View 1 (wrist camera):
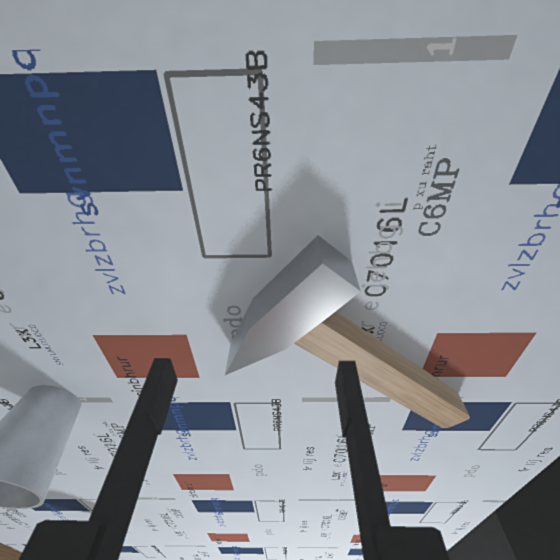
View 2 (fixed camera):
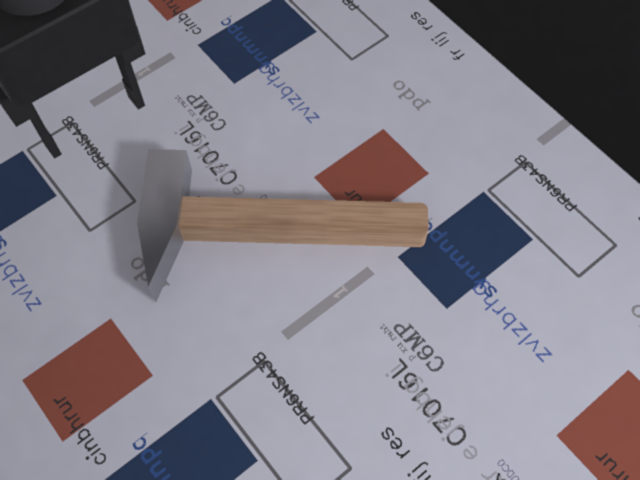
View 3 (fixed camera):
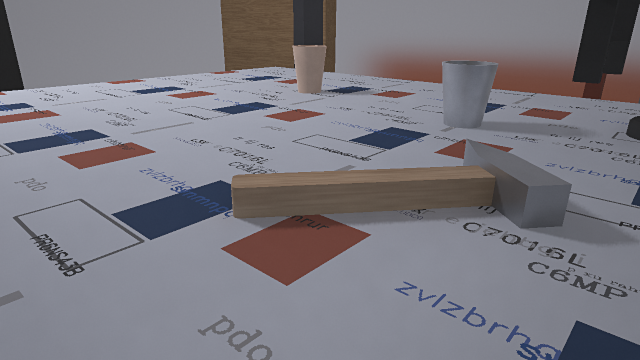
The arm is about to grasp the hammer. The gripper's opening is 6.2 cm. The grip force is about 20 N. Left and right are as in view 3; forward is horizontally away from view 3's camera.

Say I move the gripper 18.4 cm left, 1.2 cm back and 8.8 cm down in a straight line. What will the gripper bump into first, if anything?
The hammer
